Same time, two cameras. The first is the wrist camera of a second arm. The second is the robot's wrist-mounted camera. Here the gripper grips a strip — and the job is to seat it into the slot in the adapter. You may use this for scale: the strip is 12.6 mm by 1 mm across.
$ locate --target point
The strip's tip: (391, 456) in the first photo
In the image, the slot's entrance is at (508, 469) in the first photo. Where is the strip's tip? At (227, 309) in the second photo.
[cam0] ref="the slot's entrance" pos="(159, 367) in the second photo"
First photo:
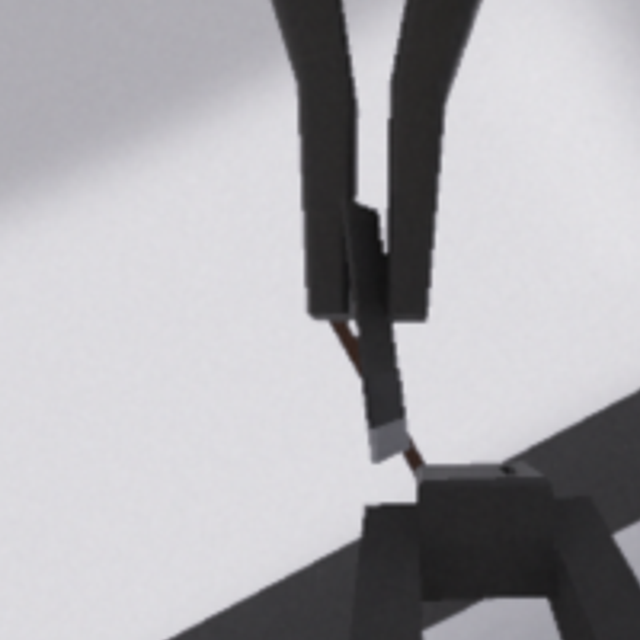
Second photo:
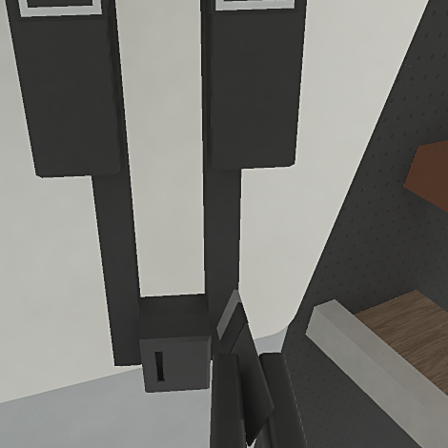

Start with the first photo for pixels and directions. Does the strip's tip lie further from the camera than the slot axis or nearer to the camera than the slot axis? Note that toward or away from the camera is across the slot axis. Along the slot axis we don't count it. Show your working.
The first photo: tip at (391, 456), slot at (508, 469)
The second photo: tip at (227, 309), slot at (159, 367)
Let g be the gap along the axis, d the offset away from the first photo's camera, and s the offset to the right in the first photo
s ≈ -15.3 mm
In the first photo it looks 1.9 mm out along the axis: 0.99 g + 0.1 d + 0.01 s = 1.9
In the second photo it looks -12.4 mm out along the axis: 0.81 g + 0.59 d - 0.01 s = -12.4
Solving: g = 4.9 mm, d = -28.0 mm
Final answer: nearer
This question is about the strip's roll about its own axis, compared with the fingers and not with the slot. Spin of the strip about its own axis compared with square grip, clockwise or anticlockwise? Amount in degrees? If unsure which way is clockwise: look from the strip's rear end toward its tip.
clockwise, 17 deg
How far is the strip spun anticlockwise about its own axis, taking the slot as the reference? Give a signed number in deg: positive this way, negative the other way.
-17
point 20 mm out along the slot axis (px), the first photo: (501, 335)
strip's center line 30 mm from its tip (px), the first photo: (361, 209)
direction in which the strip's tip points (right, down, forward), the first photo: [0.12, 0.99, -0.07]
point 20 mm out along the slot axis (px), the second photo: (161, 435)
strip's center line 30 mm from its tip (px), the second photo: (259, 425)
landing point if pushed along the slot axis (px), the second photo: (224, 294)
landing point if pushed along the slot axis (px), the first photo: (393, 497)
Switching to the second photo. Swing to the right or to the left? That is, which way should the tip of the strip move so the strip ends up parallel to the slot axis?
right
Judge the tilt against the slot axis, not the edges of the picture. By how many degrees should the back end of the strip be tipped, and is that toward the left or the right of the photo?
5°, toward the left.
